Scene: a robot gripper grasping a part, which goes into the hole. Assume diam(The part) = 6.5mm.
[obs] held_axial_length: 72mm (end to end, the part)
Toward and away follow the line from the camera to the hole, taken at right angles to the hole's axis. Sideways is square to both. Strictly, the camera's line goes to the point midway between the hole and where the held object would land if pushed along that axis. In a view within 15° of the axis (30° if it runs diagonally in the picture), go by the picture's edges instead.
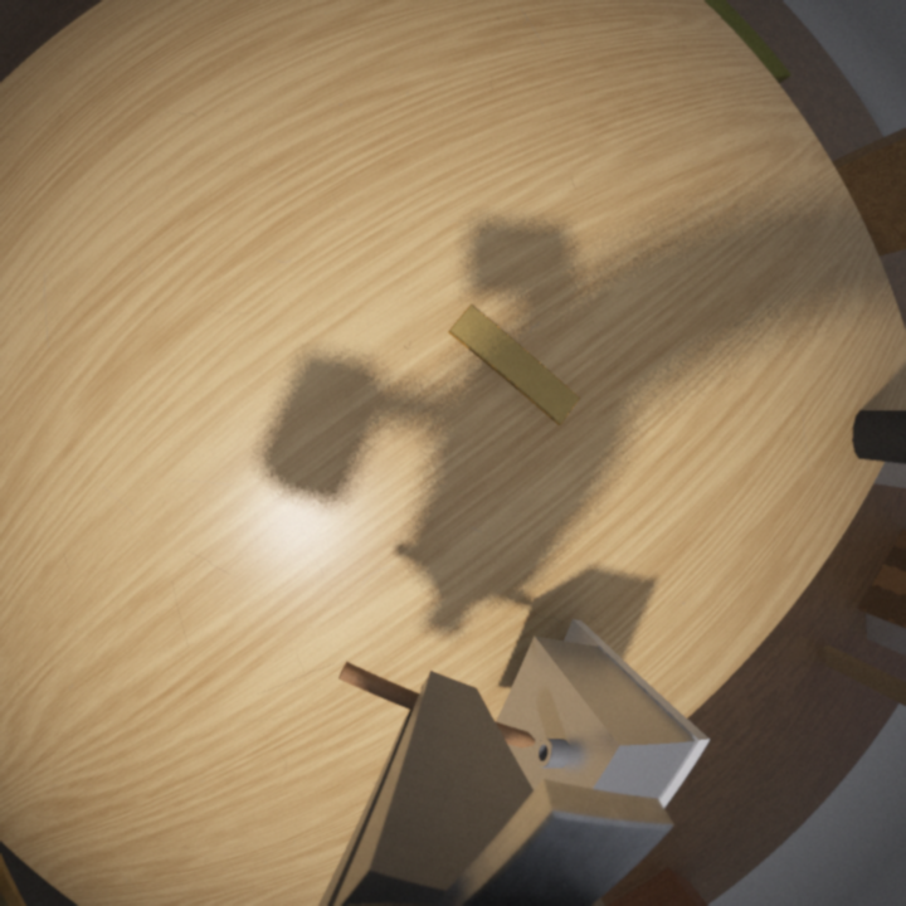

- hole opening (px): (543, 752)
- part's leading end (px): (533, 742)
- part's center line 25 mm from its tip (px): (472, 723)
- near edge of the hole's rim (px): (547, 753)
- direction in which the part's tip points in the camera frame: [0.88, 0.47, 0.08]
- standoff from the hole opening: 6.3 mm
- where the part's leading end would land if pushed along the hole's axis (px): (548, 743)
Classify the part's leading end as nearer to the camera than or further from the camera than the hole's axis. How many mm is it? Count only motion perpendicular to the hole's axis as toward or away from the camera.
3.2 mm nearer
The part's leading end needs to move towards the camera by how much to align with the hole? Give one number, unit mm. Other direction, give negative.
-3.2
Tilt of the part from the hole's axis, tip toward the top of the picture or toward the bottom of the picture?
down
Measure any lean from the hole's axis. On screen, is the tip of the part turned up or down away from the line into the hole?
down
